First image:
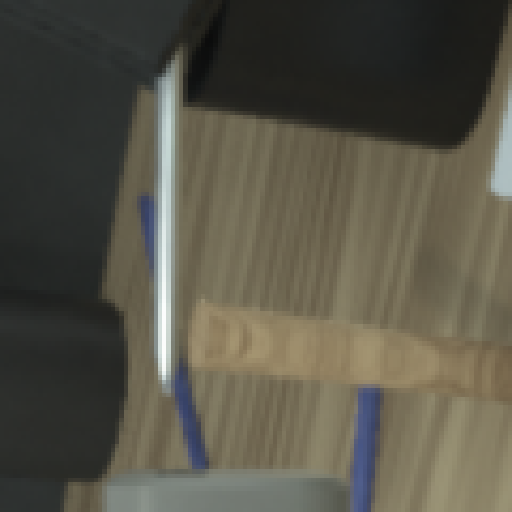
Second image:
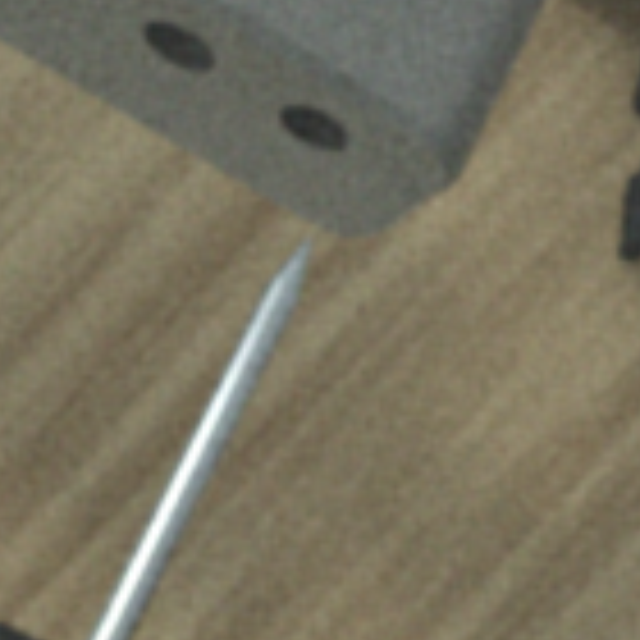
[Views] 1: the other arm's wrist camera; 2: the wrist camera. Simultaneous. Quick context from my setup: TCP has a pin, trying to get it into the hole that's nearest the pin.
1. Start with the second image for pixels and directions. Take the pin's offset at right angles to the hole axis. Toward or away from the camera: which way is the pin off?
Toward the camera
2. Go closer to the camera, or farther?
Farther.
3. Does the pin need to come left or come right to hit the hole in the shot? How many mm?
Left, 3 mm
